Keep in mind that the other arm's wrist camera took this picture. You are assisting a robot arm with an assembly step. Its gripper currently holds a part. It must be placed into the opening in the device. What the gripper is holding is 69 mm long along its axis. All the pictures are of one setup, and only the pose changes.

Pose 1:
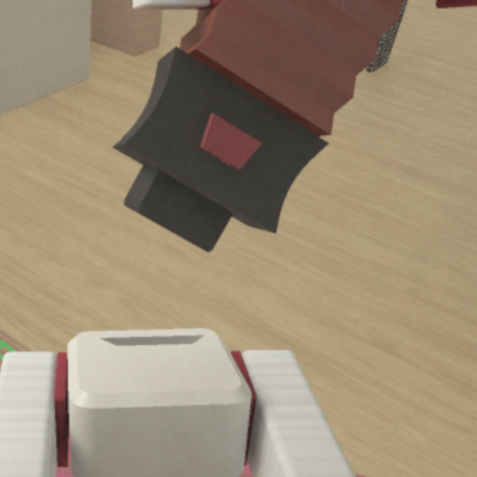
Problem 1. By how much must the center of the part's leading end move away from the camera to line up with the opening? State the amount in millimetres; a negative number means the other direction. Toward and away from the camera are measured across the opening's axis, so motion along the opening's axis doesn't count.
0

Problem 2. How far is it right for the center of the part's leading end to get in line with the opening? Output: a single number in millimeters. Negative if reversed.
-2

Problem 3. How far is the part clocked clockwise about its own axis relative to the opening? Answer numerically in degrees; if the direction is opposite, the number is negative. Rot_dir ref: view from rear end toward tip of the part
-1
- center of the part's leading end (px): (168, 230)
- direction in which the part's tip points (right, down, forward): [-0.48, 0.86, 0.17]

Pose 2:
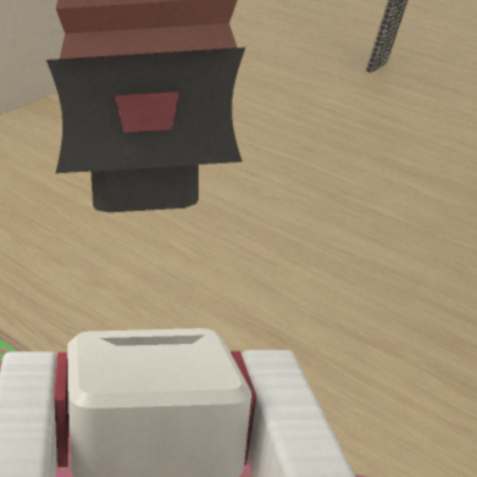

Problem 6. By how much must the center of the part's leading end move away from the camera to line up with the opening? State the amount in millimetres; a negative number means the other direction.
0

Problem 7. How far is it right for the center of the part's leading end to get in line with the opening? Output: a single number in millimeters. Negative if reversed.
2

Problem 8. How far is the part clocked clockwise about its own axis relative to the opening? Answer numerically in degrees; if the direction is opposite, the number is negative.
2
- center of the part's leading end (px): (146, 208)
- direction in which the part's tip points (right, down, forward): [0.06, 0.92, 0.39]

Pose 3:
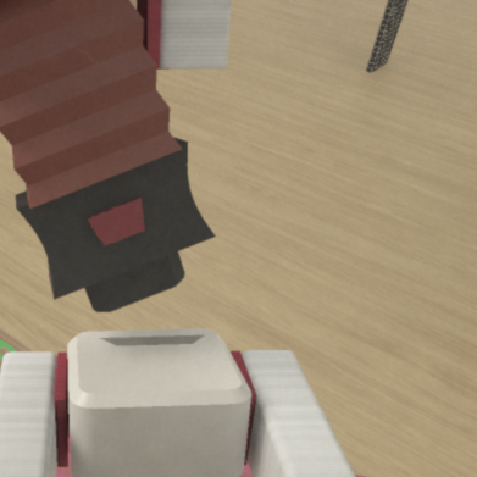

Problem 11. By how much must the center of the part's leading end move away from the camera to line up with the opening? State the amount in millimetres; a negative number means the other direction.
-1

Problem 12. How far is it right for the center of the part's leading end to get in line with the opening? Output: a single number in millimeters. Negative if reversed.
2

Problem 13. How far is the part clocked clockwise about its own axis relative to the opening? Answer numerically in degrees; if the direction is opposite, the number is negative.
-5
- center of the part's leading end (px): (141, 297)
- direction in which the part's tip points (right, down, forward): [0.34, 0.86, 0.38]

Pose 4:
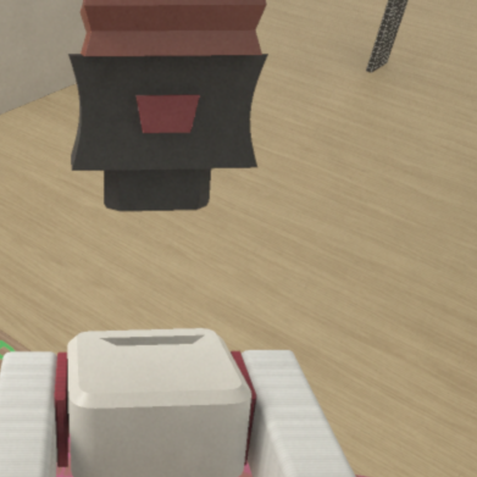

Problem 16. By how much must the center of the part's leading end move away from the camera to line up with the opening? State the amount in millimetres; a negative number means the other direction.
0

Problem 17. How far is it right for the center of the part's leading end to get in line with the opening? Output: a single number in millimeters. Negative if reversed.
0

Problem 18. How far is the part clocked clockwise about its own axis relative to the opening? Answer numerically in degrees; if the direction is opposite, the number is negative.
0
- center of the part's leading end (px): (157, 209)
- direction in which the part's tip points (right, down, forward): [0.01, 0.91, 0.41]

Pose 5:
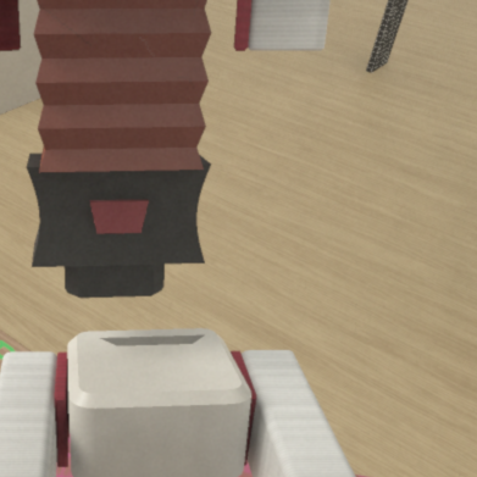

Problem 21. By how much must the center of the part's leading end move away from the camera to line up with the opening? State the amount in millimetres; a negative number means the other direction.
-1

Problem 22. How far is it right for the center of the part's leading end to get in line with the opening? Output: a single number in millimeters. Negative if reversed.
7

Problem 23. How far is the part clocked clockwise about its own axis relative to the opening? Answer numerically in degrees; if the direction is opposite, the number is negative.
0
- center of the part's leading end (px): (115, 294)
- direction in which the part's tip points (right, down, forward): [0.01, 0.91, 0.41]

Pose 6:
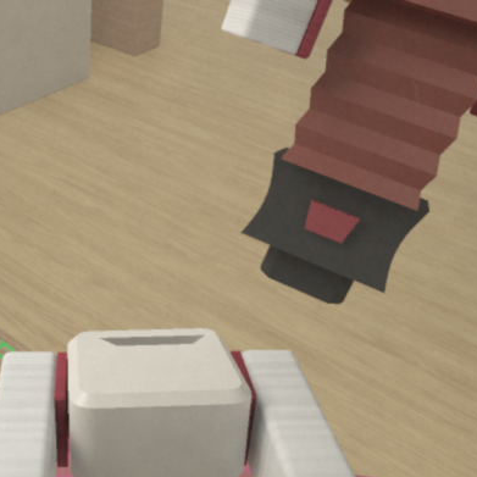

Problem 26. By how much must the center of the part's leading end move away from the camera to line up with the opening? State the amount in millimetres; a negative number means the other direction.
-22

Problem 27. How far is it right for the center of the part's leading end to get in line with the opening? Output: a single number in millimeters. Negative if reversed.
-26

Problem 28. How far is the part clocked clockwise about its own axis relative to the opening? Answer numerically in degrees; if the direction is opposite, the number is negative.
28
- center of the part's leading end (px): (298, 288)
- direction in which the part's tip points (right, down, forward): [-0.28, 0.85, 0.45]

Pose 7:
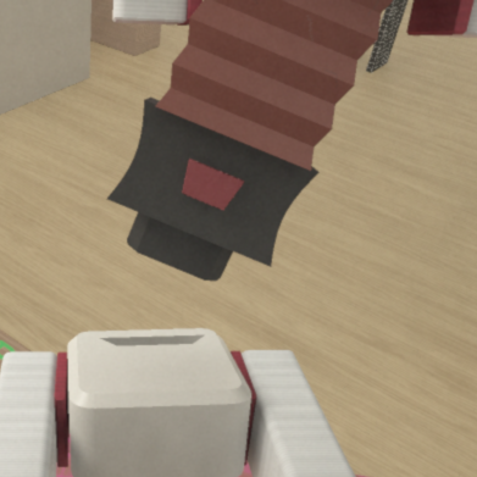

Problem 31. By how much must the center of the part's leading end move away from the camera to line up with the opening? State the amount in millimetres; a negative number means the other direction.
-1

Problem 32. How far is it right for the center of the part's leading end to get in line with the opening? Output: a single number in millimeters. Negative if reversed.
-3

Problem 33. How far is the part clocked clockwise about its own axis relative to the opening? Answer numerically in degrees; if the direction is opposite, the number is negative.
12
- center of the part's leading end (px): (171, 264)
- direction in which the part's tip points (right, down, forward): [-0.35, 0.85, 0.40]

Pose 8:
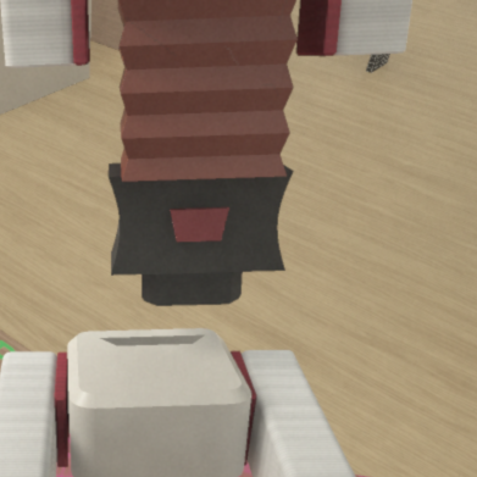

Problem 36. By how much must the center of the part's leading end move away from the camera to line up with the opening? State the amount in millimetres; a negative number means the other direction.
-1

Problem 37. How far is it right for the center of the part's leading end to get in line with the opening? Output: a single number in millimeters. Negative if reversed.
-6

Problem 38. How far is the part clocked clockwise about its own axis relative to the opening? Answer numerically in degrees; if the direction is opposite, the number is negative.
4
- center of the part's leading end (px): (192, 302)
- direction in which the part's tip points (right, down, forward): [0.03, 0.92, 0.39]
